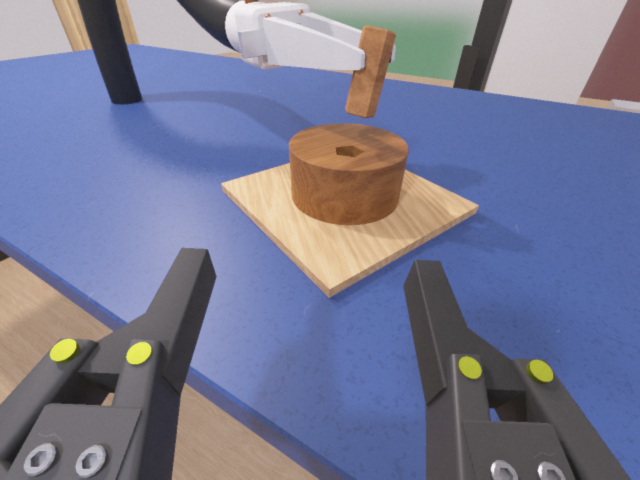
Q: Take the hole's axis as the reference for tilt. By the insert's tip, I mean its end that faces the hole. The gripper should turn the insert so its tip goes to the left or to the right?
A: So the tip goes to the right.

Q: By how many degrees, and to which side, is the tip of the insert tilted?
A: 8.9° to the left

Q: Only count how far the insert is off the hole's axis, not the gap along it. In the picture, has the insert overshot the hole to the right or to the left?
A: It has overshot to the right.

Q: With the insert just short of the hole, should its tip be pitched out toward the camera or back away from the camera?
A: Back away from the camera

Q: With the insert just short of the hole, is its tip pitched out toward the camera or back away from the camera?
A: Out toward the camera

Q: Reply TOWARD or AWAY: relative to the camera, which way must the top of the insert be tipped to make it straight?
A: TOWARD
